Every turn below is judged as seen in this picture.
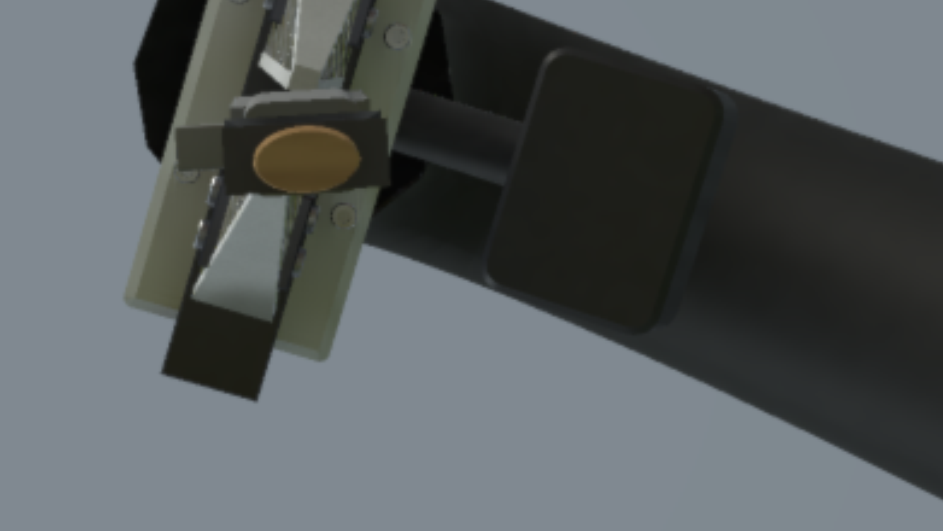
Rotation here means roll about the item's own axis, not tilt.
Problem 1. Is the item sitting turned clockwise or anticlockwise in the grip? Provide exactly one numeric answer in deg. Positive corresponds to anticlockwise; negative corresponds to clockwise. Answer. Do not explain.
20

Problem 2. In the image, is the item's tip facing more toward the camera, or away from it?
toward
